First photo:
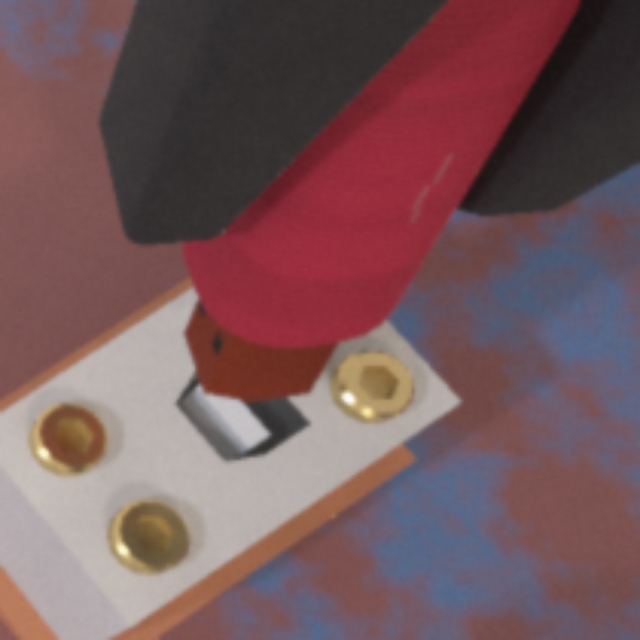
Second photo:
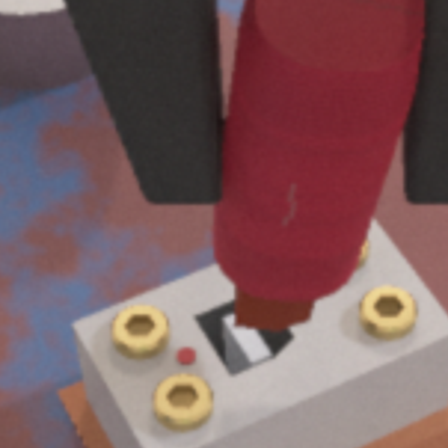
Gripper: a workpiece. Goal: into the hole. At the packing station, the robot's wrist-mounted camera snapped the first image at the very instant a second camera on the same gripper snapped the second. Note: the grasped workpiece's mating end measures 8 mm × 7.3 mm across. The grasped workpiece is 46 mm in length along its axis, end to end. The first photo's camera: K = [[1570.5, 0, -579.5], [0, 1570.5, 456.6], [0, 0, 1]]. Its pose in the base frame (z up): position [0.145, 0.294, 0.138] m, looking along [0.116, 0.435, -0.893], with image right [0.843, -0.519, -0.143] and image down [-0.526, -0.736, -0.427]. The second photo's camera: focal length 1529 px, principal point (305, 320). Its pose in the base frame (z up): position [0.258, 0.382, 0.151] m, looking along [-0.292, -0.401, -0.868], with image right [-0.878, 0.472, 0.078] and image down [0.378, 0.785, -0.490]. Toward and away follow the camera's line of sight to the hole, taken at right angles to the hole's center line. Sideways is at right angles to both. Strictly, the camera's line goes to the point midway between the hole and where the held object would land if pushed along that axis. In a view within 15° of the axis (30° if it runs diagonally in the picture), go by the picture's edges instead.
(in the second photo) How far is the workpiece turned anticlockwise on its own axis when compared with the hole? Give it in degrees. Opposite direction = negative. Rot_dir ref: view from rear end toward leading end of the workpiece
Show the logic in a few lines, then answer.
Across its leading end, its midline runs from (234, 291) to (309, 296)
Matched to the hole, that would run from (238, 307) to (305, 279)
So it's rolled about 29° clockwise
=> -29
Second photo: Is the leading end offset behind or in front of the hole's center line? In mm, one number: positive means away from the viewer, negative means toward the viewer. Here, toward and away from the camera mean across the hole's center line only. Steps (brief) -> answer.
The second photo: leading end at (272, 293), hole at (246, 331)
The first photo: leading end at (242, 358), hole at (237, 407)
Let g be the gap along the axis, d the offset away from the second photo's camera, and s the offset to the right in the second photo
s ≈ 2.7 mm
In the second photo it looks 3.5 mm out along the axis: 0.61 g + 0.8 d - 0.01 s = 3.5
In the first photo it looks 2.7 mm out along the axis: 0.51 g - 0.42 d - 0.76 s = 2.7
Solving: g = 8.0 mm, d = -1.7 mm
=> -1.7
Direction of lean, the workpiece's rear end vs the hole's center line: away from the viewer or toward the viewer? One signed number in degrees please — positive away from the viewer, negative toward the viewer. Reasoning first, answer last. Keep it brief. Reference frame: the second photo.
Leading end at (272, 293)
30 mm back along its center line: (310, 124)
If it were straight, that would be at (266, 61)
The difference has a component of 56.3 px toward the viewer
At about 8.77 px/mm, that's 56.3 / 8.77 = 6.4 mm
Its rear end leans asin(6.4 / 30) = 12° that way, so its leading end points away from the viewer
=> -12
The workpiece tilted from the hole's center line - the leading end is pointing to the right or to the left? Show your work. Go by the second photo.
Leading end at (272, 293)
30 mm back along its center line: (310, 124)
If it were straight, that would be at (266, 61)
The difference has a component of 41.2 px to the right
At about 12.51 px/mm, that's 41.2 / 12.51 = 3.3 mm
Its rear end leans asin(3.3 / 30) = 6° that way, so its leading end points to the left
=> Left
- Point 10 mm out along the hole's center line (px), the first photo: (295, 364)
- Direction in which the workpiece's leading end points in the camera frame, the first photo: [0.19, 0.48, 0.86]
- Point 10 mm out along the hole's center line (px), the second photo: (243, 268)
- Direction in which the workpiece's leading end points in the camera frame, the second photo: [-0.12, 0.43, 0.90]
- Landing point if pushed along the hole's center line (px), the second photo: (273, 343)
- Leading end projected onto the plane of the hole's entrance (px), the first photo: (199, 393)
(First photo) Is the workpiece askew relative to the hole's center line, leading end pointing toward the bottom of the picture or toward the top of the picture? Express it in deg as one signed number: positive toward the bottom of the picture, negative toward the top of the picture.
+14
